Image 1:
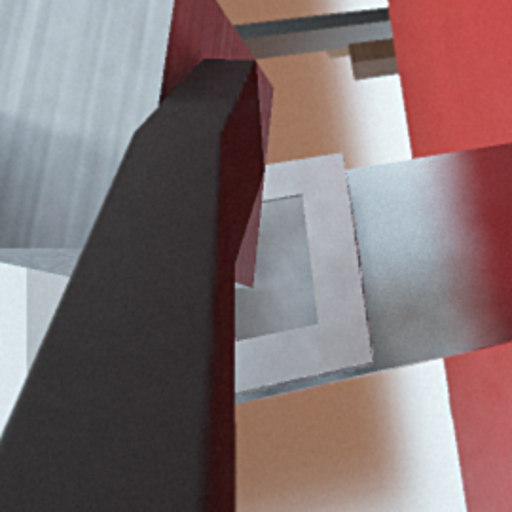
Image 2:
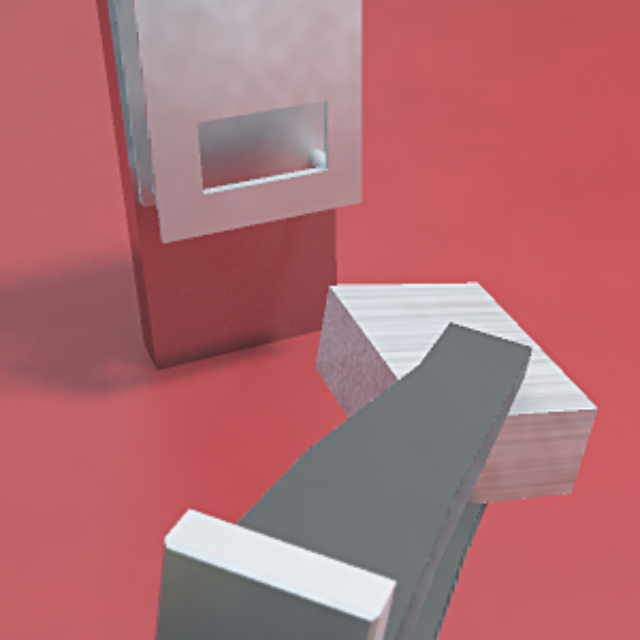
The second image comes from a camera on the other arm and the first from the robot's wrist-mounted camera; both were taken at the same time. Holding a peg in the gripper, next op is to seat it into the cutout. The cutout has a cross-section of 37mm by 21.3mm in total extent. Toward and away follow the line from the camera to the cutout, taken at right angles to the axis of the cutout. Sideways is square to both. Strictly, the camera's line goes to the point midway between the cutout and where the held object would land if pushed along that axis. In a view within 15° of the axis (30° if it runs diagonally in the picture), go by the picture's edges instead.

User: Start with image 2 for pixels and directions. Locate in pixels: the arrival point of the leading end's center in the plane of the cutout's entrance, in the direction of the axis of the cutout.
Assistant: (263, 155)

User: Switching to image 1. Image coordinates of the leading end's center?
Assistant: (204, 183)

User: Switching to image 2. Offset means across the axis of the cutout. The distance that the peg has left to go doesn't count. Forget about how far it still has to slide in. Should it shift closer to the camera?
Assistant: Yes

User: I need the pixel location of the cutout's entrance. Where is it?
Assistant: (265, 147)

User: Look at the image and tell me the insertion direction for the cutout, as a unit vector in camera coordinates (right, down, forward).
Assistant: [-0.42, -0.55, 0.72]

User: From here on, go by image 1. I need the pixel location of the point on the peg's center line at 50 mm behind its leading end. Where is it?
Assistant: (73, 90)

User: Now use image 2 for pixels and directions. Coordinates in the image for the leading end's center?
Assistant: (397, 324)

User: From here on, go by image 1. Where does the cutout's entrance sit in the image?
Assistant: (270, 264)

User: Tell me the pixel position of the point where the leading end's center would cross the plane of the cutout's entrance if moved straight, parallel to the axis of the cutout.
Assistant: (279, 265)

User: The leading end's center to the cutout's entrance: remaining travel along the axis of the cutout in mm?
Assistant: 88.4 mm

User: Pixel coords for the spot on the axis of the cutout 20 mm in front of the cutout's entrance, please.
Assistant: (257, 251)

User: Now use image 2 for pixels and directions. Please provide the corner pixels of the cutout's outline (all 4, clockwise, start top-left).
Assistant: (197, 122), (327, 100), (328, 170), (203, 194)

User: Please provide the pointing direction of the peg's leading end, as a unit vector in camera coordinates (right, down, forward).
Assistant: [-0.38, -0.51, 0.77]

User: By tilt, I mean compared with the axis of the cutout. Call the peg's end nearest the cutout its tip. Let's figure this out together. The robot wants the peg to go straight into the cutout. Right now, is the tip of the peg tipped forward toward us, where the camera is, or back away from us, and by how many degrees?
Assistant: Back away from us, 4 degrees.

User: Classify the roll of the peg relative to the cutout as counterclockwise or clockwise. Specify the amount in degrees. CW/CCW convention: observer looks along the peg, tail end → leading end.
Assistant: Clockwise, 12°

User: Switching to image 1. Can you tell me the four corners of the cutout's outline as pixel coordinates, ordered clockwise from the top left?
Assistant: (224, 207), (302, 193), (318, 324), (235, 341)

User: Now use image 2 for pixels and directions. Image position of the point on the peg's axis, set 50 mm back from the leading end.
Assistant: (500, 454)

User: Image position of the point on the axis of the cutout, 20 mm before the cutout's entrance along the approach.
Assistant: (291, 178)

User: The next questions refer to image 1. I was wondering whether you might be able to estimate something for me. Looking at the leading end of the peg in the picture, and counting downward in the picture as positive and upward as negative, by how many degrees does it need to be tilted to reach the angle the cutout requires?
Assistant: +3°

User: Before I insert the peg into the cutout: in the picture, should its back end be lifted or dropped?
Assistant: Lifted
